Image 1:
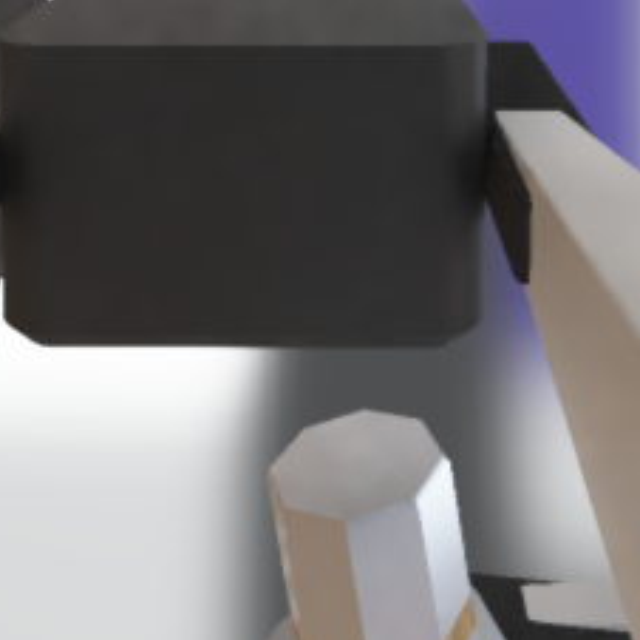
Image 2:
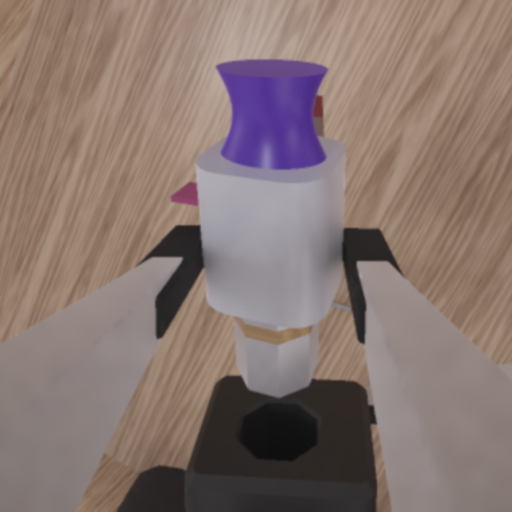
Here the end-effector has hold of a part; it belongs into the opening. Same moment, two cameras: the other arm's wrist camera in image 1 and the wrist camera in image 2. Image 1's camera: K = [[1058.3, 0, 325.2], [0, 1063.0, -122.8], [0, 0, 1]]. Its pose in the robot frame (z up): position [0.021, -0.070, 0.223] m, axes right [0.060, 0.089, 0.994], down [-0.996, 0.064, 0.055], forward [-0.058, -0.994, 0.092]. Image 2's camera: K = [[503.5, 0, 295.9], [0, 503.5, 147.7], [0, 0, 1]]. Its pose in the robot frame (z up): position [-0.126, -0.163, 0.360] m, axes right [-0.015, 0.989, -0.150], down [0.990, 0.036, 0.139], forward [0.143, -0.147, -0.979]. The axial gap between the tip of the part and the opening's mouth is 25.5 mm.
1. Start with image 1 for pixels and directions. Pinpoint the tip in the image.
(355, 461)
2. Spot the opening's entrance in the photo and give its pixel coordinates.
(277, 239)
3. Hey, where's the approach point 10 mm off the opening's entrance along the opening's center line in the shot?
(278, 326)
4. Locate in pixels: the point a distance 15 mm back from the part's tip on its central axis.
(376, 586)
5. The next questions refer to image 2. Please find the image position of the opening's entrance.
(279, 426)
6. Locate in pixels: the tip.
(277, 366)
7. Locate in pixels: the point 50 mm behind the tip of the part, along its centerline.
(273, 190)
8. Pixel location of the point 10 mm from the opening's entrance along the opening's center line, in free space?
(279, 395)
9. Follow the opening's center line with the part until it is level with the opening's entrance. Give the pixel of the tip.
(277, 451)
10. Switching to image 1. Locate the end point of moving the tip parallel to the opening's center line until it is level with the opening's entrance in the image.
(356, 240)
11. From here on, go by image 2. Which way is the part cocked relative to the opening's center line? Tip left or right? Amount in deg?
Right, 1°
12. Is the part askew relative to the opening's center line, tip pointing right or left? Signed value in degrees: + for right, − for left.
1
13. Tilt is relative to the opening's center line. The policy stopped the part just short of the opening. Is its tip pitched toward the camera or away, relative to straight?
Its tip is pitched away from the camera.
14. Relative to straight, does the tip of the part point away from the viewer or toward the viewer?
away
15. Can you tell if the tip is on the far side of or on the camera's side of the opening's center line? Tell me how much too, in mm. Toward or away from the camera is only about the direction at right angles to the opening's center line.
Camera's side, 9 mm
